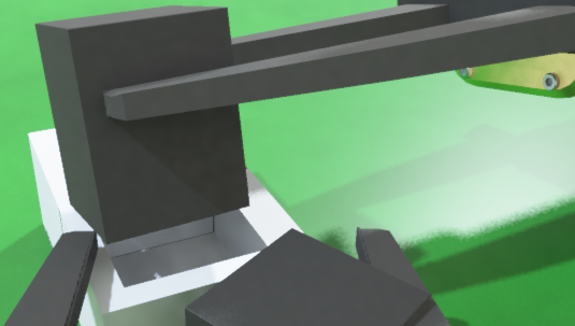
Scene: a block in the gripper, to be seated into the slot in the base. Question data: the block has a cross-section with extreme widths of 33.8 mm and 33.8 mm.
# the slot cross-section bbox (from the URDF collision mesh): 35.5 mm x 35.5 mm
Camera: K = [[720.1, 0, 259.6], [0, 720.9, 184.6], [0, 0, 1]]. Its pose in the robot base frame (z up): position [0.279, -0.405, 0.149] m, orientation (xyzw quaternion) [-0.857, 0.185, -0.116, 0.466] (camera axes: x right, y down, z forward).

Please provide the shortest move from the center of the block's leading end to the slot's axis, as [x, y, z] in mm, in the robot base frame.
[4.1, -0.2, 0.0]

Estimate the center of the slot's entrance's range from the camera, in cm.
17.9 cm

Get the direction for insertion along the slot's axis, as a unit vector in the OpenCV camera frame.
[-0.03, 0.84, 0.54]

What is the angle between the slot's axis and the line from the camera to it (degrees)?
54.2

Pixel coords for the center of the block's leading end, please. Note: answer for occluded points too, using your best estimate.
x=156, y=205

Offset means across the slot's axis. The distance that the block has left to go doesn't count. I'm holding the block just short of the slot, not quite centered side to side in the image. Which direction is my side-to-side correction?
Rightward.

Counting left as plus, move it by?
-4.0 mm

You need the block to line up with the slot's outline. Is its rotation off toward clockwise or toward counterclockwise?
It's off toward counterclockwise.

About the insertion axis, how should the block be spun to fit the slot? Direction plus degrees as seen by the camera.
CW 2.7°

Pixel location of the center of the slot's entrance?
x=173, y=225

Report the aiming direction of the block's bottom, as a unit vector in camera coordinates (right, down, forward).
[0.10, 0.95, 0.30]

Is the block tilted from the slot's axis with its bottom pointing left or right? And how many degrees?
5.2° right

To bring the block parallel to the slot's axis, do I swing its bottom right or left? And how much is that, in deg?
5.2° left

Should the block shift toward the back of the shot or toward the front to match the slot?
Toward the back

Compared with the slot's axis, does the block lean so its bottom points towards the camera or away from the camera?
Towards

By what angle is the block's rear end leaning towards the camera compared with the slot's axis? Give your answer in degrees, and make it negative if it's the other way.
-15.9

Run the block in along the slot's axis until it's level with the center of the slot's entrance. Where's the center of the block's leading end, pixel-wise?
x=157, y=228

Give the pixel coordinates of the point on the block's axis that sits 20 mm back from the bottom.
x=143, y=124

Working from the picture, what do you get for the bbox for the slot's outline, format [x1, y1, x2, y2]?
[84, 175, 269, 288]

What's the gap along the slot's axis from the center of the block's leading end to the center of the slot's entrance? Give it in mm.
6.9 mm

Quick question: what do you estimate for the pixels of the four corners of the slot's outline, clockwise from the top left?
x=84, y=203, x=213, y=175, x=269, y=248, x=123, y=288

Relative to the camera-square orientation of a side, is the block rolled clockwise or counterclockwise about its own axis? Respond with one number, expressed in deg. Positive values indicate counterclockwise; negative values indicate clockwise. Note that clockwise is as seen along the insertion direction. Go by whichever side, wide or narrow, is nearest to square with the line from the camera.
+16.6
